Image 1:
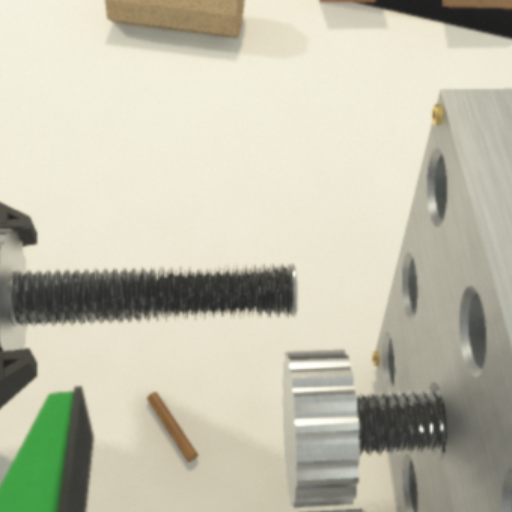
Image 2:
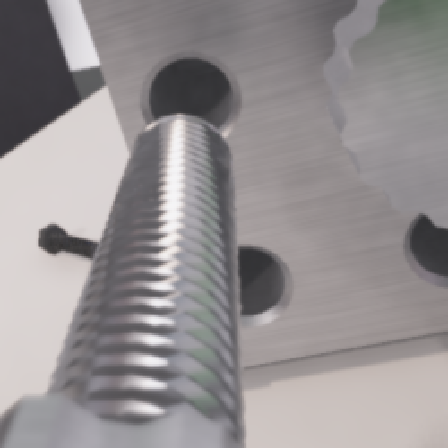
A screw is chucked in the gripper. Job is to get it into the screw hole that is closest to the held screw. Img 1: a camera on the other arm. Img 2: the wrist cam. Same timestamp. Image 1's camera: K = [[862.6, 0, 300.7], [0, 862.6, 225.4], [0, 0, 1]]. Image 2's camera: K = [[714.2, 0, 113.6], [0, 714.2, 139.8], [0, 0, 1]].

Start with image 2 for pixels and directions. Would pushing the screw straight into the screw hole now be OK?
Yes. It's lined up and straight, so push it straight in.
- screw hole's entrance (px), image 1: (409,286)
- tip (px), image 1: (295,290)
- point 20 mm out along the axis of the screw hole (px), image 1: (354,288)
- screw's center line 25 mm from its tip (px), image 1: (223,292)
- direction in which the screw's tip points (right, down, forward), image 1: [0.99, -0.02, 0.10]
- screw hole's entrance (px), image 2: (190,101)
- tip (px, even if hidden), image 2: (181,162)
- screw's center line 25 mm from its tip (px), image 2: (172,219)
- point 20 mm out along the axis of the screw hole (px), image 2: (186,127)
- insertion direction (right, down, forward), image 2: [0.14, -0.33, 0.93]
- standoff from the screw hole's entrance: 41 mm
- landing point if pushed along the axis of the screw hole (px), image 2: (190,101)
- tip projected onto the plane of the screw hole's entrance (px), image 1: (409,286)
